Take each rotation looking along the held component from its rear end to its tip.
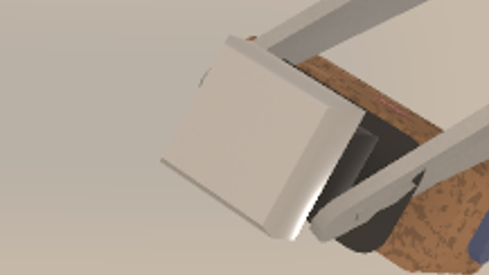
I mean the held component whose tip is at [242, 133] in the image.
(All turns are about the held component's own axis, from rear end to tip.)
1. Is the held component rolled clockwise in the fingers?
Yes
